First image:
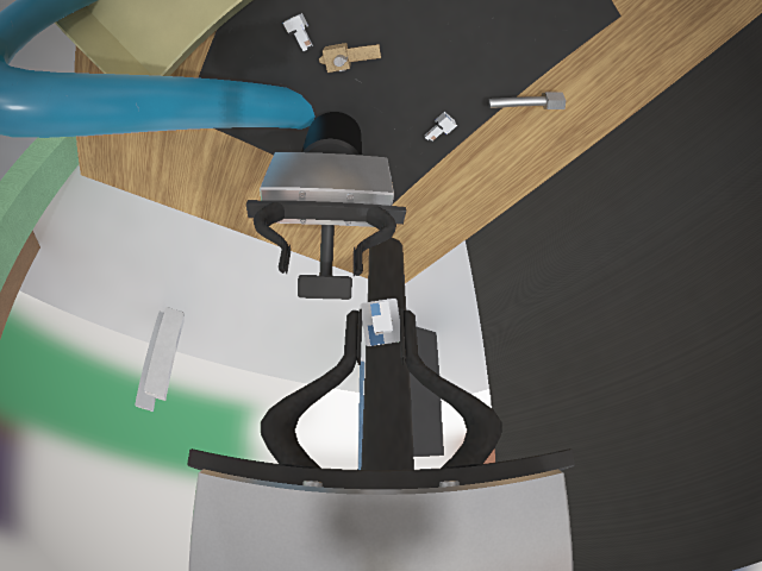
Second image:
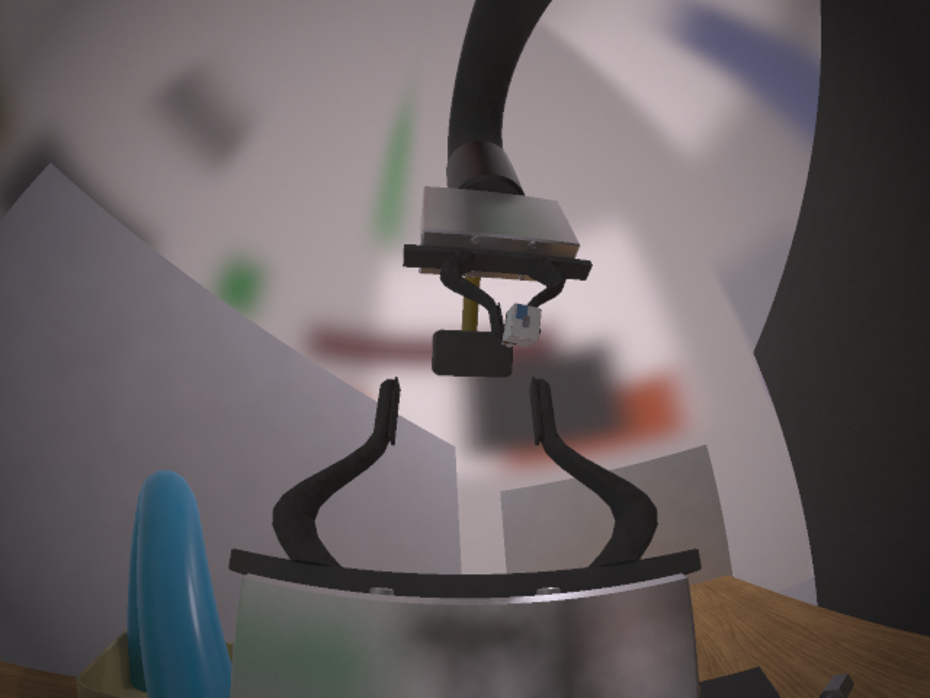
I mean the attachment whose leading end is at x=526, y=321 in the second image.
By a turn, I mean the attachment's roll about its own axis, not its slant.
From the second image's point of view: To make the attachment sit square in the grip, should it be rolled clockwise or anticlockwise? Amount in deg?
Anticlockwise, 8°
